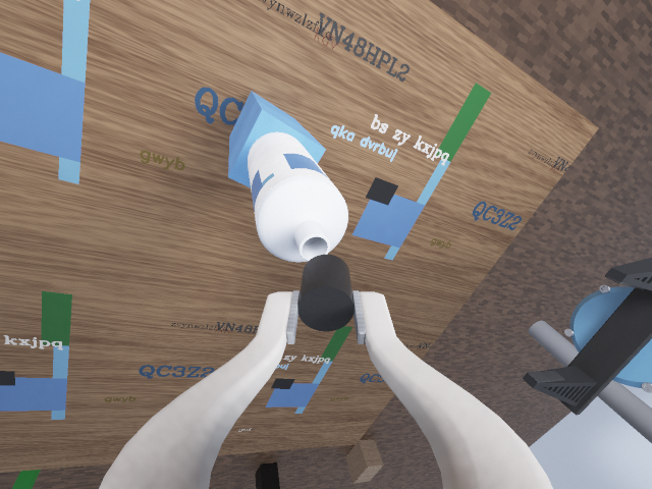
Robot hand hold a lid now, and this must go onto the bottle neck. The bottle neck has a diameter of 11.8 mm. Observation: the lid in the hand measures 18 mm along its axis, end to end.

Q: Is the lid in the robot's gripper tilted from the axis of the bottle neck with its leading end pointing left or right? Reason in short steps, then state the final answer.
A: Leading end at (326, 274)
10 mm back along its center line: (326, 293)
If it were straight, that would be at (335, 294)
The difference has a component of 7.6 px left
At about 3.44 px/mm, that's 7.6 / 3.44 = 2.2 mm
Its back end leans asin(2.2 / 10) = 13° that way, so its leading end points right
Final answer: Right

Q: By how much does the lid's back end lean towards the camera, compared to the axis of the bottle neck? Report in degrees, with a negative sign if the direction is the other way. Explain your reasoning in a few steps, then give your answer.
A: Leading end at (326, 274)
10 mm back along its center line: (326, 293)
If it were straight, that would be at (335, 294)
The difference has a component of 4.3 px closer to the camera
At about 2.49 px/mm, that's 4.3 / 2.49 = 1.7 mm
Its back end leans asin(1.7 / 10) = 10° that way, so its leading end points farther from the camera
Final answer: 10

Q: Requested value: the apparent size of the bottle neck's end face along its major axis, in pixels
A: 32

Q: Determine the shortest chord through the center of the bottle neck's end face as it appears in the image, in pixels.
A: 26

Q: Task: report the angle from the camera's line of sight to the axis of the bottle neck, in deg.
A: 35

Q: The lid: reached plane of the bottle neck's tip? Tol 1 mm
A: No

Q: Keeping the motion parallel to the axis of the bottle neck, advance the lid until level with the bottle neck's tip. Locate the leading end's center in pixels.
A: (314, 248)
